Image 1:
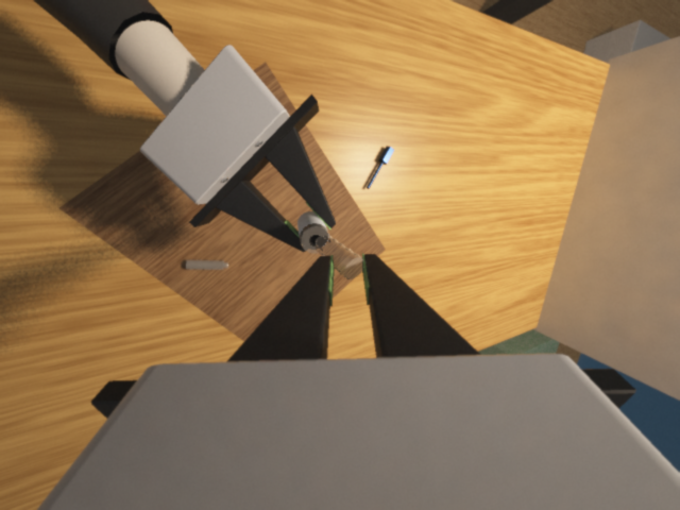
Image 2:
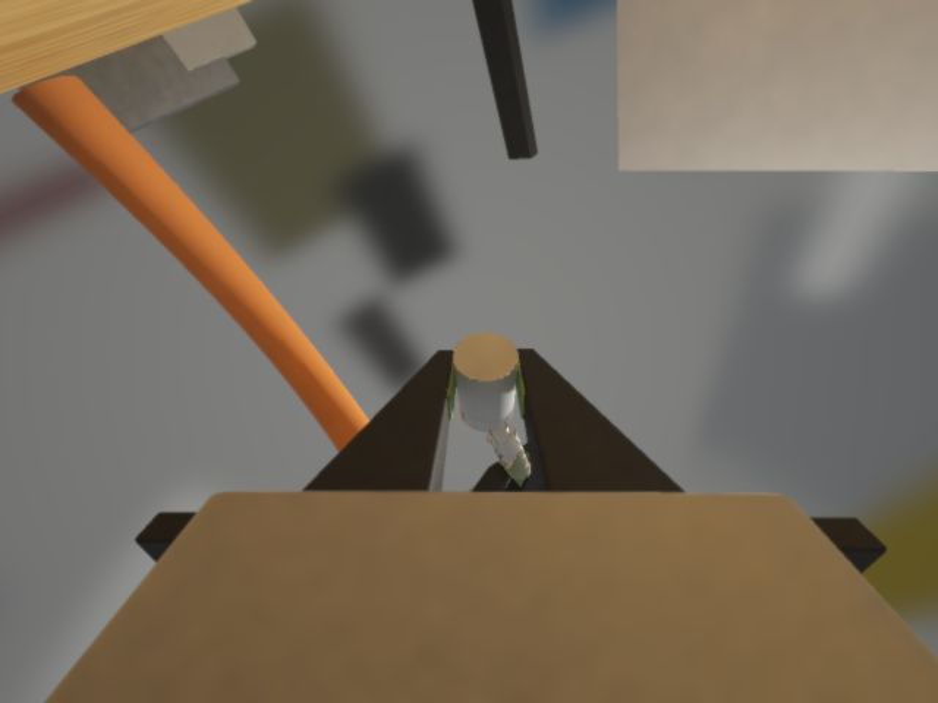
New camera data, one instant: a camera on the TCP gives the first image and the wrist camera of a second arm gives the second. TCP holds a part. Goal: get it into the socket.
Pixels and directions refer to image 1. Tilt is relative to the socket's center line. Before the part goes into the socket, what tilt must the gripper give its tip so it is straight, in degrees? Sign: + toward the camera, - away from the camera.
+6.3°

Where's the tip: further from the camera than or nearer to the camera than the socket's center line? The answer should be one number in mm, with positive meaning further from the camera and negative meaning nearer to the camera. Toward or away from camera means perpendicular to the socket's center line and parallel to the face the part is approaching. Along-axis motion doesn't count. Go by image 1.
-4.3

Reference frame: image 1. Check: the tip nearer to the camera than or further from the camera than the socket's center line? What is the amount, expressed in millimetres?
Nearer, 4.3 mm

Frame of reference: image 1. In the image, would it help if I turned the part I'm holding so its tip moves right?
Yes

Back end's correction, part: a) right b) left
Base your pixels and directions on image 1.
b

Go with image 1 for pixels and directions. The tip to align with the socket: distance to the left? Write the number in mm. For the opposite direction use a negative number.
+3.4

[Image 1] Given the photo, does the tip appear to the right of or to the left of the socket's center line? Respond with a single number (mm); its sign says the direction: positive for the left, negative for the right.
-3.4
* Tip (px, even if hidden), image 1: (321, 241)
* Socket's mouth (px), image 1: (315, 240)
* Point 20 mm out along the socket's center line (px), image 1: (319, 254)
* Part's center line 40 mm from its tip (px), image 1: (346, 262)
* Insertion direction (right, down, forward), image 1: [-0.22, -0.48, 0.85]
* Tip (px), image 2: (498, 428)
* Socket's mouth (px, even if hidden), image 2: (486, 408)
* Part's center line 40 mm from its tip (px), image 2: (515, 464)
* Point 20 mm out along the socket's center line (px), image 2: (486, 431)
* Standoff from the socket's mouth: 12.6 mm
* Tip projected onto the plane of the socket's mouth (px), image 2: (498, 413)
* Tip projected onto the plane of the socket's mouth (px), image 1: (318, 234)

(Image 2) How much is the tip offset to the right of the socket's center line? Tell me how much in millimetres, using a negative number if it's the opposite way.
+5.0

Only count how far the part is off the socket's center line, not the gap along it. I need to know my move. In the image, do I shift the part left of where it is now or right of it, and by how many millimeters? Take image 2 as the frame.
Left of it, 5.0 mm
